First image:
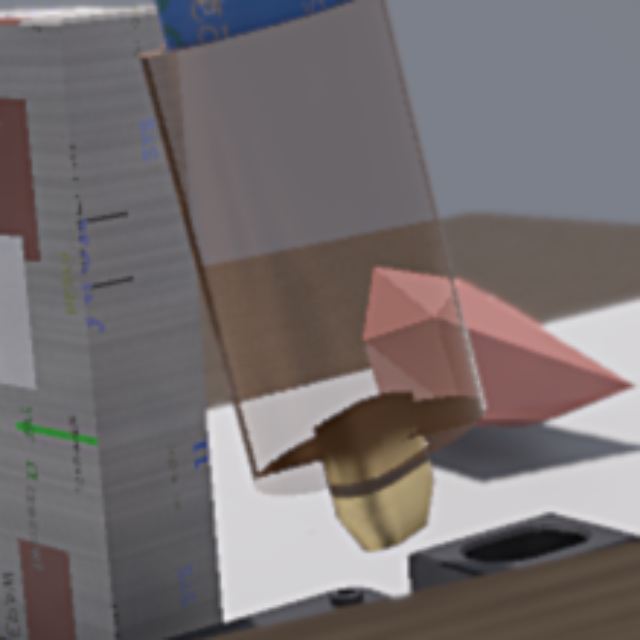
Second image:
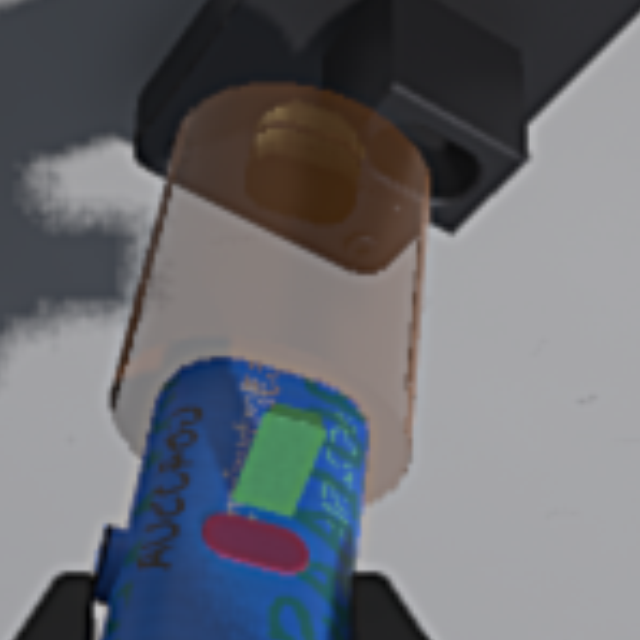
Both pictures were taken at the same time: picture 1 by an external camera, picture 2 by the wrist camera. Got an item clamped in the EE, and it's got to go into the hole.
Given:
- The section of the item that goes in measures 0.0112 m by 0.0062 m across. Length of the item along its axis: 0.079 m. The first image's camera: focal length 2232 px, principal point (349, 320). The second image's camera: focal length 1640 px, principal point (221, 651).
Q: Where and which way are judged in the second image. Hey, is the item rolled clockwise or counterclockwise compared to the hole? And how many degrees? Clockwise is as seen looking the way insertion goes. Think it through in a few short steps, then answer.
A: Across its tip, its midline runs from (275, 114) to (346, 136)
Matched to the hole, that would run from (280, 105) to (341, 145)
So it's rolled about 18° counterclockwise
Answer: counterclockwise, 18 degrees
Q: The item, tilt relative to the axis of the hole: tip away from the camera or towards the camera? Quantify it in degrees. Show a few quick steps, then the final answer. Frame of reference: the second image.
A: Tip at (311, 125)
50 mm back along its center line: (256, 455)
If it were straight, that would be at (299, 522)
The difference has a component of 60.3 px towards the camera
At about 7.32 px/mm, that's 60.3 / 7.32 = 8.2 mm
Its tail end leans asin(8.2 / 50) = 9° that way, so its tip points away from the camera
Answer: away, 9 degrees
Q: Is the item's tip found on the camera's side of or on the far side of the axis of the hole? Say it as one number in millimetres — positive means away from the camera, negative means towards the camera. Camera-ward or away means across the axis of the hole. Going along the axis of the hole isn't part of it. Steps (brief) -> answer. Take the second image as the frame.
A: The second image: tip at (311, 125), hole at (424, 165)
The first image: tip at (395, 536), hole at (526, 542)
Let g be the gap along the axis, d the offset away from the second image's camera, and s the offset to the right in the second image
s ≈ -11.7 mm
In the second image it looks -4.6 mm out along the axis: 0.67 g + 0.75 d + 0.04 s = -4.6
In the first image it looks 1.2 mm out along the axis: 0.96 g - 0.06 d + 0.28 s = 1.2
Solving: g = 4.1 mm, d = -9.2 mm
Answer: -9.2
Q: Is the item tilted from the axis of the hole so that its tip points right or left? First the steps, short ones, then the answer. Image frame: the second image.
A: Tip at (311, 125)
50 mm back along its center line: (256, 455)
If it were straight, that would be at (299, 522)
The difference has a component of 39.5 px left
At about 11.93 px/mm, that's 39.5 / 11.93 = 3.3 mm
Its tail end leans asin(3.3 / 50) = 4° that way, so its tip points right
Answer: right
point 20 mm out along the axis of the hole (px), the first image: (514, 332)
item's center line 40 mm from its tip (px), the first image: (283, 100)
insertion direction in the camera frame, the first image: [0.07, 0.98, 0.18]
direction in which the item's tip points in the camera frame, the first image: [0.24, 0.95, 0.19]
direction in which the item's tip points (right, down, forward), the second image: [0.13, -0.75, 0.65]
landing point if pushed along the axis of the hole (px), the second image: (311, 99)
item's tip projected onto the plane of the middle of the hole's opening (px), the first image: (398, 578)
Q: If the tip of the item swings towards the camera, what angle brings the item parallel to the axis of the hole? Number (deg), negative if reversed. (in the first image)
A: 1
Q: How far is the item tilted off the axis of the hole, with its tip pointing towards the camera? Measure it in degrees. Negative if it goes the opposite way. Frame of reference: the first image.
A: -1
